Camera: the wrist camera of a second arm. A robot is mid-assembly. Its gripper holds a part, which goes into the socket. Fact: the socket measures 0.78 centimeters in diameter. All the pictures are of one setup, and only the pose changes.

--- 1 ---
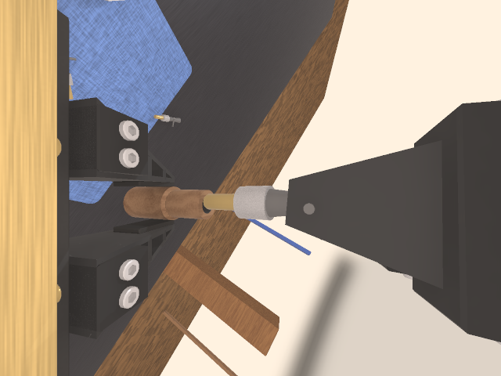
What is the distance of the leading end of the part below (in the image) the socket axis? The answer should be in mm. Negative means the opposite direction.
-1

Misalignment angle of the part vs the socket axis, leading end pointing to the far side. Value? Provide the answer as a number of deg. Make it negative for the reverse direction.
+7

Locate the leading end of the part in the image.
[207, 201]

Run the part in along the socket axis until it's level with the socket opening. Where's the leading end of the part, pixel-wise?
[203, 201]

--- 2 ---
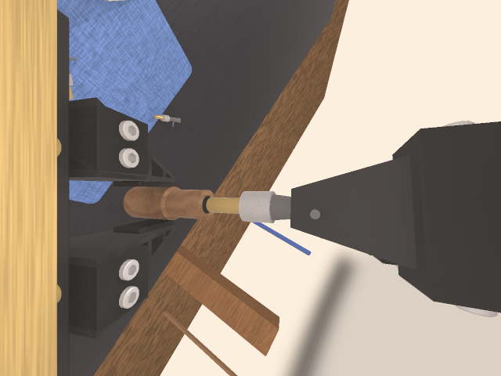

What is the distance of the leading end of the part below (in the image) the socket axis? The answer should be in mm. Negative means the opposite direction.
0

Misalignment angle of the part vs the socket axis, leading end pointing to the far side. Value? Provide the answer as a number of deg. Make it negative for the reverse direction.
0

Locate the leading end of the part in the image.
[210, 204]

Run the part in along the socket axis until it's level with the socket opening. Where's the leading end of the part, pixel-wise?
[207, 204]

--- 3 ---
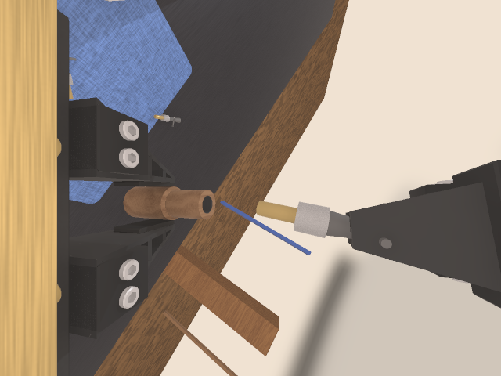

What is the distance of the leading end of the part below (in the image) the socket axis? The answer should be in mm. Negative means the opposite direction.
0

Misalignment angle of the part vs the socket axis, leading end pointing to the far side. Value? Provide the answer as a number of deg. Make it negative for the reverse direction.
-4

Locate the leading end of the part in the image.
[258, 207]

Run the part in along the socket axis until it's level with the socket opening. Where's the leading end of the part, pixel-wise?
[217, 206]

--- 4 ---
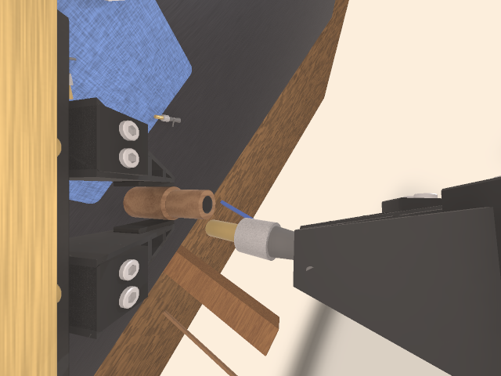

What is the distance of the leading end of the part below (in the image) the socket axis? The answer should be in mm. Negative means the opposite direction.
+10

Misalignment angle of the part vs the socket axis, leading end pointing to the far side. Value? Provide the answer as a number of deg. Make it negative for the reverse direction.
+11

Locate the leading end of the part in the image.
[210, 227]

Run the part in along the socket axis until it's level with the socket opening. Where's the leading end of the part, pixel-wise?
[200, 226]
